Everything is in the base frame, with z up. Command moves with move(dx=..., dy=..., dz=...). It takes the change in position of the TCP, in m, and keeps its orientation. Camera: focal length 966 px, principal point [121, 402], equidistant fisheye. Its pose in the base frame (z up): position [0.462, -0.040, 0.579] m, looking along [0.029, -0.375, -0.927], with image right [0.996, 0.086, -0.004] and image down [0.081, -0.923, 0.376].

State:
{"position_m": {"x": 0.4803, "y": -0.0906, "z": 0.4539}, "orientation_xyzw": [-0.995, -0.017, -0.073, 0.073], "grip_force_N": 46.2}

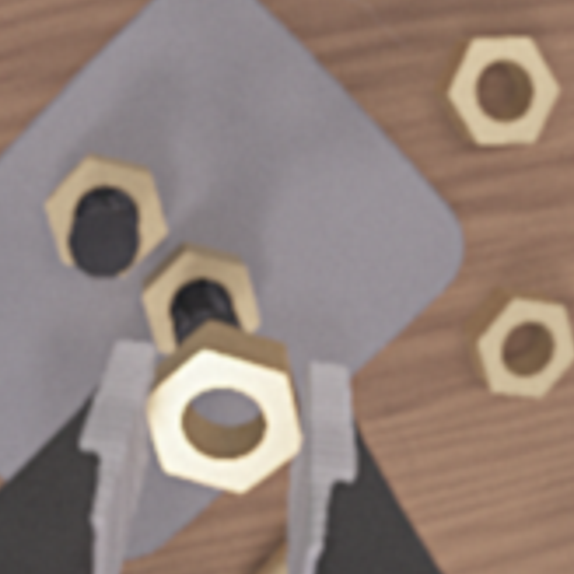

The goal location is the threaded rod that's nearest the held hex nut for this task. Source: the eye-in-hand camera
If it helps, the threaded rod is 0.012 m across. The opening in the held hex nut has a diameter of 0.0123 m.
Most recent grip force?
46.2 N
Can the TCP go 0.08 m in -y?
move(dx=0.0000, dy=-0.0800, dz=0.0000)
